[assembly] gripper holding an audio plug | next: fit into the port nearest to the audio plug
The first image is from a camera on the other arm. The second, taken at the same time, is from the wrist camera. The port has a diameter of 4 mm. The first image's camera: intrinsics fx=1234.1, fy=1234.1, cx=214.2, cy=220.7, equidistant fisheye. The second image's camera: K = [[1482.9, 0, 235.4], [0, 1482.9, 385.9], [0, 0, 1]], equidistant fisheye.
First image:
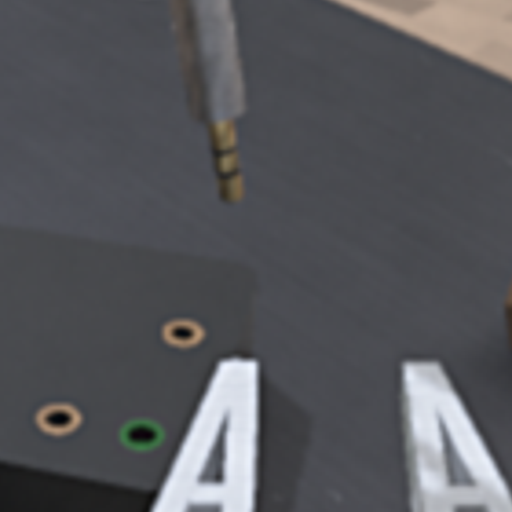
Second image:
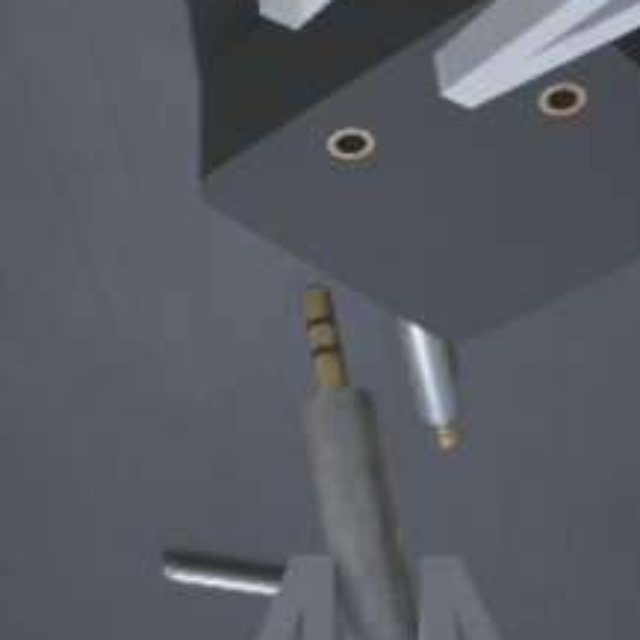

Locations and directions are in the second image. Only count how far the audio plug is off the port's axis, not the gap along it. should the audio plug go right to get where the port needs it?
yes
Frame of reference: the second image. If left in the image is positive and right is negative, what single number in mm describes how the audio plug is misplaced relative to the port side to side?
+5.6 mm
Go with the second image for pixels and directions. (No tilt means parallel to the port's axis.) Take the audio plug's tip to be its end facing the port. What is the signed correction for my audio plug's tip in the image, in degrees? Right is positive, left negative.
7°
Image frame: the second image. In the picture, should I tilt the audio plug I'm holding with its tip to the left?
No
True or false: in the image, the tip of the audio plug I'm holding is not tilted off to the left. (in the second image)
False
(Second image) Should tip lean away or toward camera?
away
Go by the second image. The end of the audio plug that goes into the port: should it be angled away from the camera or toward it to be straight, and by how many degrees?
Away from the camera, 9°
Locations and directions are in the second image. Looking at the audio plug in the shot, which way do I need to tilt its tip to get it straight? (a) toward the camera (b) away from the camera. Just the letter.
b
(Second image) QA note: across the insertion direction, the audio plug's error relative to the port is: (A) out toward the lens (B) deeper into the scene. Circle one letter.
A
